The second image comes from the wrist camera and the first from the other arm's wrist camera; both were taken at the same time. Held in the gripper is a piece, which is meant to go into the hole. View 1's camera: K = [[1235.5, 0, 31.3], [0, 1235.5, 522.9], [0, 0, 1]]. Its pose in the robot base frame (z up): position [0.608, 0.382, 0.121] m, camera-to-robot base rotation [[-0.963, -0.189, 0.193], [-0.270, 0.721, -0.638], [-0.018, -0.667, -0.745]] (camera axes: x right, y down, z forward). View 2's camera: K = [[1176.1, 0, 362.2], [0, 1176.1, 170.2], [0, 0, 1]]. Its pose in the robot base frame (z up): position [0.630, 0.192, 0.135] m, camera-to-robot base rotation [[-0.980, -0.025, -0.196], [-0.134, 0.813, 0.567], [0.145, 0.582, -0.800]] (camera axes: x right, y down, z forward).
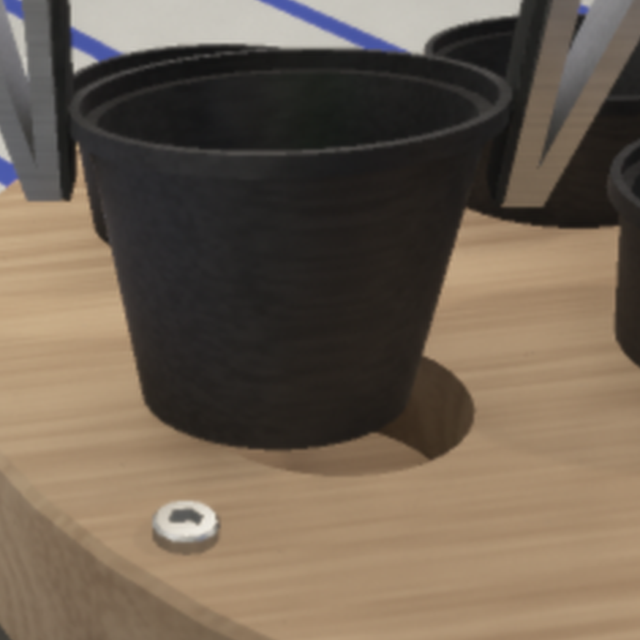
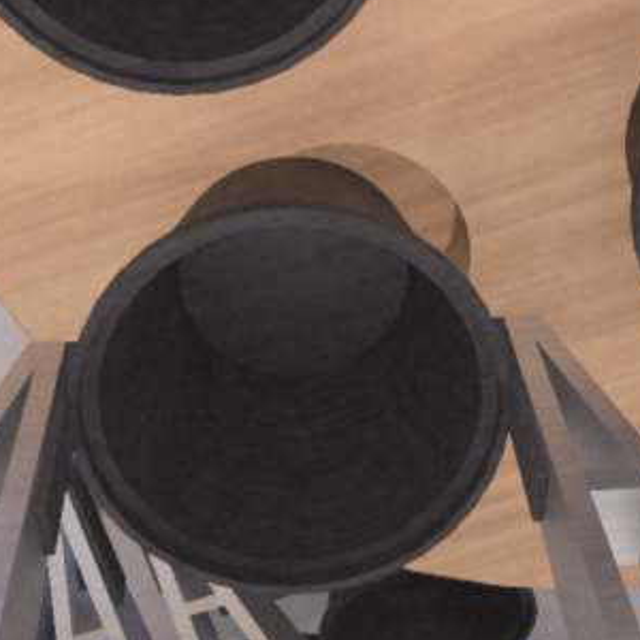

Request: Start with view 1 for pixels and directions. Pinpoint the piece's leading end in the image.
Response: x=273, y=387

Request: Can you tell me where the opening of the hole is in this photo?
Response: x=326, y=398

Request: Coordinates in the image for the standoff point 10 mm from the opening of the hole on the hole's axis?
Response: x=335, y=313

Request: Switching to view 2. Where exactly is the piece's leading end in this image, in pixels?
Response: x=293, y=271

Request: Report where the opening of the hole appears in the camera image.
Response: x=342, y=262

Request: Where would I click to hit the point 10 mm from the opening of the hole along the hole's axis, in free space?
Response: x=348, y=306

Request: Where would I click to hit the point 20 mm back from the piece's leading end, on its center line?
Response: x=292, y=356

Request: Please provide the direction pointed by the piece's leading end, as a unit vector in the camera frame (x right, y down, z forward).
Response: [-0.05, -0.35, 0.94]

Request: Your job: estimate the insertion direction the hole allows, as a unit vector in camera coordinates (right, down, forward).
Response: [-0.08, -0.41, 0.91]

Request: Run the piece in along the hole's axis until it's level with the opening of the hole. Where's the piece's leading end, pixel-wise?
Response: x=293, y=266

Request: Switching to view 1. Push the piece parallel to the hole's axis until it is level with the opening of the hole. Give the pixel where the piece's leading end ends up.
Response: x=272, y=396

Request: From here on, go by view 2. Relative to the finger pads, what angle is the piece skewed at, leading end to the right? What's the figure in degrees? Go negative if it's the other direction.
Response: 2

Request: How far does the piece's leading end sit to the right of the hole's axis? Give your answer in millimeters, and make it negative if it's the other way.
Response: -5.7

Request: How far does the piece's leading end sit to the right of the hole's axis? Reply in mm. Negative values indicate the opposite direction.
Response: -5.7

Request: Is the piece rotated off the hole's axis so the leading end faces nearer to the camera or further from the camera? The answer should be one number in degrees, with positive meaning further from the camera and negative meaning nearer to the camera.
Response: 4

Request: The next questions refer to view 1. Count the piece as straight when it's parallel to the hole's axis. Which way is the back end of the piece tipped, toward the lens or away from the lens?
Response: Away from the lens

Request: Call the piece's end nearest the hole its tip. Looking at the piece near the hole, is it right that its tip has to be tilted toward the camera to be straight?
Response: No

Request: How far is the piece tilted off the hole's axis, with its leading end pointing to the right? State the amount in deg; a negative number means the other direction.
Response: 2

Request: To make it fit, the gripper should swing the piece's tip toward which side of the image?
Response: Left
